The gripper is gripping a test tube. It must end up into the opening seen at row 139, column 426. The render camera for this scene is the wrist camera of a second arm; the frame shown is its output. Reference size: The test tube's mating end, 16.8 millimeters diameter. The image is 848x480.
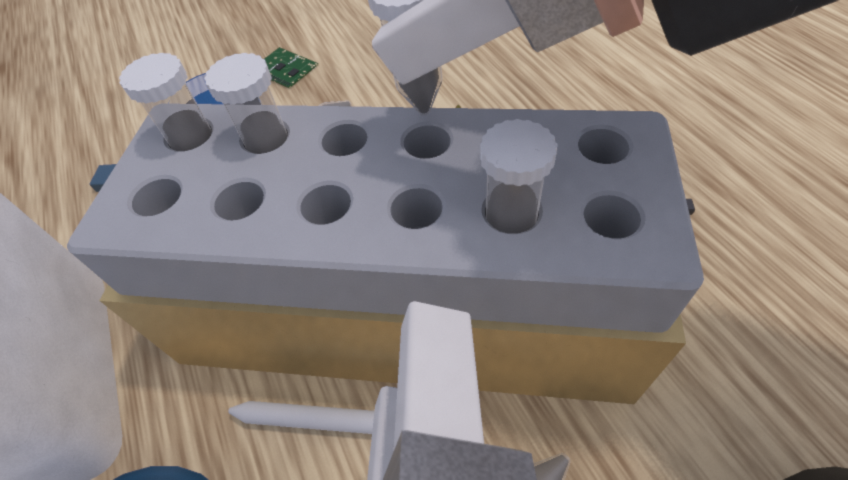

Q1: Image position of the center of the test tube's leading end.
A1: (424,111)

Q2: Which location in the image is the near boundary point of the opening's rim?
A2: (428,156)

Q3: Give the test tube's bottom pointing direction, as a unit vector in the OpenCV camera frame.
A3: [0.13, 0.50, 0.86]

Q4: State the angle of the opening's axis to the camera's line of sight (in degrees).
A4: 47°

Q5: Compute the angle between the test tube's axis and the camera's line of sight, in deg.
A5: 45°

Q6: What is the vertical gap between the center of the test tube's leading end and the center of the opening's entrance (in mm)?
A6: 2.7 mm

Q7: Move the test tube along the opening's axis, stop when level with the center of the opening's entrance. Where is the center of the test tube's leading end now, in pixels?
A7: (425,117)

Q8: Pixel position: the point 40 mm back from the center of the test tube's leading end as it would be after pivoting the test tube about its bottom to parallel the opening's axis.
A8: (414,10)

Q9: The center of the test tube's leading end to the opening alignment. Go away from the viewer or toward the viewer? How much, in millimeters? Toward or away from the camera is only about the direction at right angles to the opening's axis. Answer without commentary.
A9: toward, 12.2 mm

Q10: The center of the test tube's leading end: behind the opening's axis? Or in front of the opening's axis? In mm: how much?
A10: behind, 12.2 mm

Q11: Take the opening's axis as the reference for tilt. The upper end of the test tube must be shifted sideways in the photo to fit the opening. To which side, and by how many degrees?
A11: Right, 3°

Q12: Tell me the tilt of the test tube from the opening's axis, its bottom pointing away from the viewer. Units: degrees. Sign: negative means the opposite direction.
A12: 5

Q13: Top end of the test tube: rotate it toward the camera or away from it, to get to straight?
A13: Away

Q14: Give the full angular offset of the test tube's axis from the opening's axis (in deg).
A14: 6°
